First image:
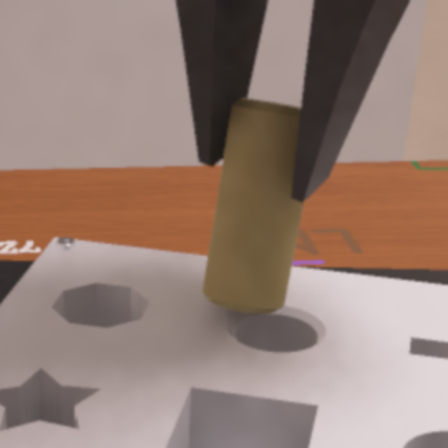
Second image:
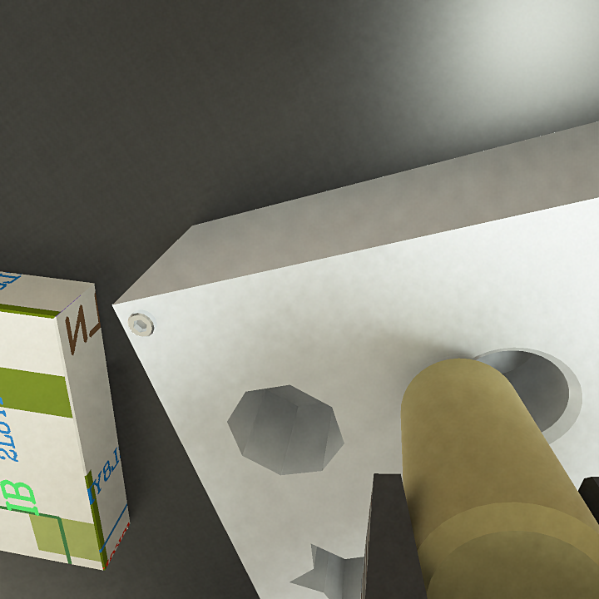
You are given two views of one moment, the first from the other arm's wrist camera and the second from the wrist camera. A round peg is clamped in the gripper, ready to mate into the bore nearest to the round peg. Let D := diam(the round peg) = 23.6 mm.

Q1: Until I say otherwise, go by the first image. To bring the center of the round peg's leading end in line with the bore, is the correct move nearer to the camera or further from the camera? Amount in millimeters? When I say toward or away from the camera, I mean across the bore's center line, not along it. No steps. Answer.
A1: nearer, 4.7 mm
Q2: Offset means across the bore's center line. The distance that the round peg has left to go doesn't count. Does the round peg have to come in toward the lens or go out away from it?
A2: in
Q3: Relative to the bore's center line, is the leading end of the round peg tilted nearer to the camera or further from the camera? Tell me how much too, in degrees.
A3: nearer, 15°
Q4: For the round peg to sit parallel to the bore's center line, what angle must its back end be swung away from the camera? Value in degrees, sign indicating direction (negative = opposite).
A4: -15
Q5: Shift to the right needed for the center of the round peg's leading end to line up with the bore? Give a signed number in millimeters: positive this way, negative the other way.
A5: 10.0
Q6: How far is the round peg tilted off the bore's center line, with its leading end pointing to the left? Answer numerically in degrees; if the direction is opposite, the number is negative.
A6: 6
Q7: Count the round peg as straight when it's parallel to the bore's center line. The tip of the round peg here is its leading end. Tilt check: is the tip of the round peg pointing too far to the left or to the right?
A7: left
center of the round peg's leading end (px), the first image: [242, 304]
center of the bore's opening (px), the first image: [276, 327]
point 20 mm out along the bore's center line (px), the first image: [282, 262]
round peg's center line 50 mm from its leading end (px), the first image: [274, 122]
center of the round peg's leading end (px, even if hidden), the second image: [458, 409]
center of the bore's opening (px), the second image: [510, 403]
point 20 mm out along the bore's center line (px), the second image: [531, 474]
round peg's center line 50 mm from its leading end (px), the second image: [510, 581]
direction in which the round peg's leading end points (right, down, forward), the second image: [0.17, -0.20, 0.97]
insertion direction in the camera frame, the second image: [0.16, -0.46, 0.87]
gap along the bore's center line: 4.1 mm
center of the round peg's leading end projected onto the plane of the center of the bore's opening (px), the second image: [456, 397]
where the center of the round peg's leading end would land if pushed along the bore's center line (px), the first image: [241, 317]
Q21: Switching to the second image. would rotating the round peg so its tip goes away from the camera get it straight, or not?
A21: no
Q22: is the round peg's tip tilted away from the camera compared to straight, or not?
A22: yes
